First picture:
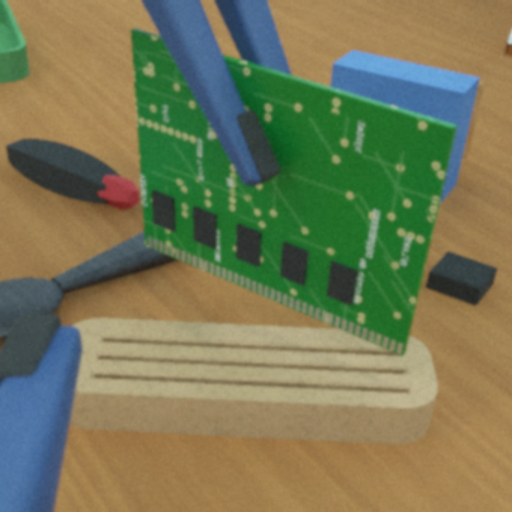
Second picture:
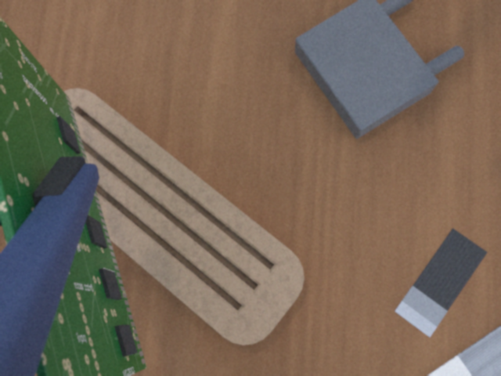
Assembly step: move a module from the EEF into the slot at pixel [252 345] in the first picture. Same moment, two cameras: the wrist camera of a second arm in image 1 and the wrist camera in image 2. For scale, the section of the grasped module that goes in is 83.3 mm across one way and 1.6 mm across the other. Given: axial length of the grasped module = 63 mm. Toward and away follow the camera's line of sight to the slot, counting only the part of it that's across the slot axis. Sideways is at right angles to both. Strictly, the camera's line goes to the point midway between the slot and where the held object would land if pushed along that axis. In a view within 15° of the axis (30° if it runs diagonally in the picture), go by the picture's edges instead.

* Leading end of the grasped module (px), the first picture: [266, 296]
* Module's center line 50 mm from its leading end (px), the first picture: [276, 127]
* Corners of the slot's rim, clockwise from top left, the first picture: [109, 336], [396, 350], [397, 354], [108, 340]
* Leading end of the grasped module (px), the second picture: [103, 224]
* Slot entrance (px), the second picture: [136, 221]
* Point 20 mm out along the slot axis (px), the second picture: [116, 211]
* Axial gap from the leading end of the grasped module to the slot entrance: 12.9 mm
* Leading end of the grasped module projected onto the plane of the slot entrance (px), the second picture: [117, 230]
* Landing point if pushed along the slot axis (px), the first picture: [264, 333]
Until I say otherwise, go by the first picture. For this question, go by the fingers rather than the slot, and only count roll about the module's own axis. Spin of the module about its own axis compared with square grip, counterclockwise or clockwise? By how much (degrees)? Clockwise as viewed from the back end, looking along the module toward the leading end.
Counterclockwise, 18°
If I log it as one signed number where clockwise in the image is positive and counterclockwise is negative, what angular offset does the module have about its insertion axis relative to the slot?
31°
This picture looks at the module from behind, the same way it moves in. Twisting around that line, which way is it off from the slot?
Clockwise.
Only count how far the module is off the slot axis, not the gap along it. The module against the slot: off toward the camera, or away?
away
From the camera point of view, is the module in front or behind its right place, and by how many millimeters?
Behind, 5.9 mm
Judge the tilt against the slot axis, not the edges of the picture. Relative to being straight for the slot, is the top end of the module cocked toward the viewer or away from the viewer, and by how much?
Toward the viewer, 4°
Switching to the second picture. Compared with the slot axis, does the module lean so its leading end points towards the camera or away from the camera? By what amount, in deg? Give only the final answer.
Away, 1°
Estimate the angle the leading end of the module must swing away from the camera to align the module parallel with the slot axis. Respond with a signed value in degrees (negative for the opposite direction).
-1
